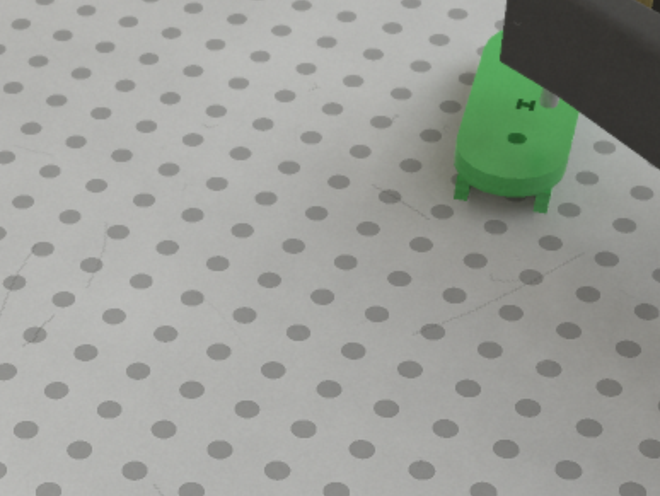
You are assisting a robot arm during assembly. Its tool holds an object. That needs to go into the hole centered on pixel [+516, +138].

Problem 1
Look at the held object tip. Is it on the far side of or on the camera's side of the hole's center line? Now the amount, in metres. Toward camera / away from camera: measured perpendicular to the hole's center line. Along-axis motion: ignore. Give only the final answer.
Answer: far side, 0.0037 m
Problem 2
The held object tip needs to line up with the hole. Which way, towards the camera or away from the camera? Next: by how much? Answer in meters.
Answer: towards, 0.0037 m
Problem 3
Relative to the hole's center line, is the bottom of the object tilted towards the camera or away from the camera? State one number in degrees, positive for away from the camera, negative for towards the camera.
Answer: 0
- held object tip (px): (548, 102)
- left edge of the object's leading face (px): (539, 101)
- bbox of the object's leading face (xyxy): [539, 97, 558, 108]
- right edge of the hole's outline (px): (526, 139)
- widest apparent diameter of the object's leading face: 19 px
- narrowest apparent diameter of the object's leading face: 11 px
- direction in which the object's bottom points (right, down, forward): [0.05, 0.65, 0.76]
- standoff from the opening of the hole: 0.0076 m
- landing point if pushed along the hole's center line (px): (543, 131)
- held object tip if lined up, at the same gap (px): (521, 109)
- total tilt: 0°
